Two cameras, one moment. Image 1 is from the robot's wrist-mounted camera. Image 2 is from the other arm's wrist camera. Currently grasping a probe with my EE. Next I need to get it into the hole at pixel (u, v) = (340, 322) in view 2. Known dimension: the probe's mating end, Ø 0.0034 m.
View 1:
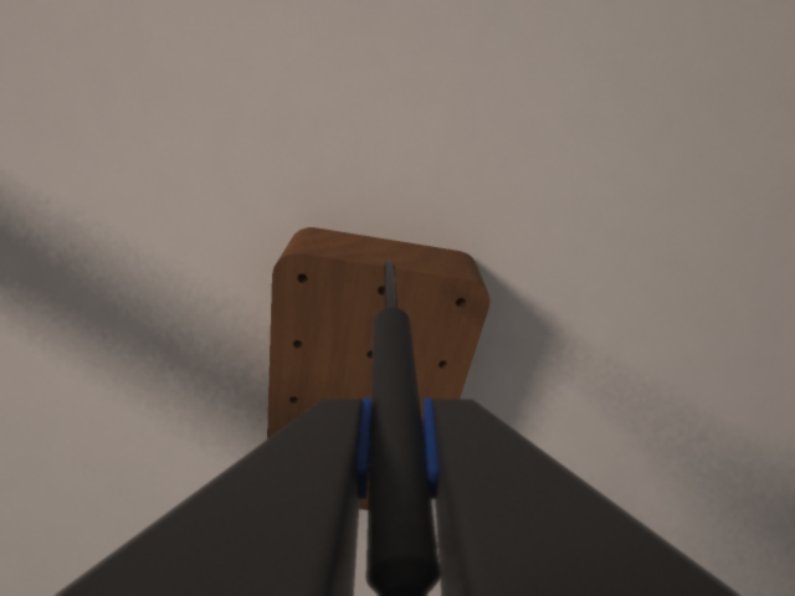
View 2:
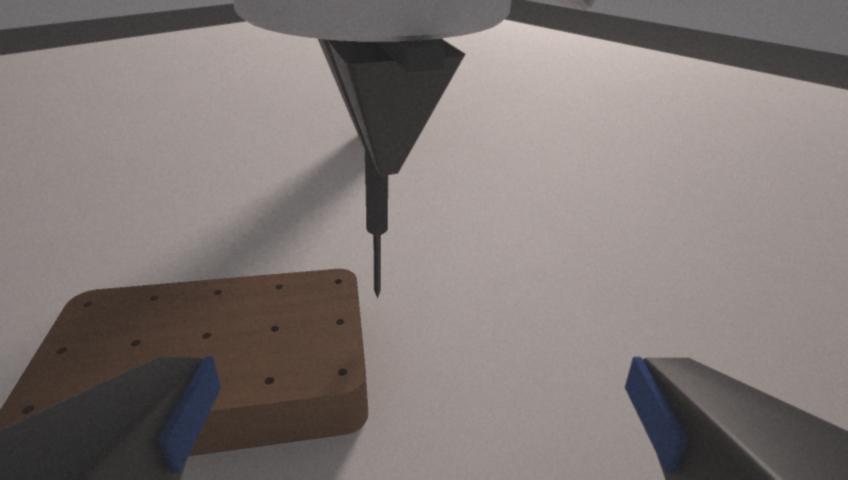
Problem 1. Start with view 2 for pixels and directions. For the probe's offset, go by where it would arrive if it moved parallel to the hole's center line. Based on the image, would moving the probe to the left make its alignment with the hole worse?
No

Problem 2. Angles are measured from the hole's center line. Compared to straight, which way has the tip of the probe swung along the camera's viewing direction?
Away from the camera
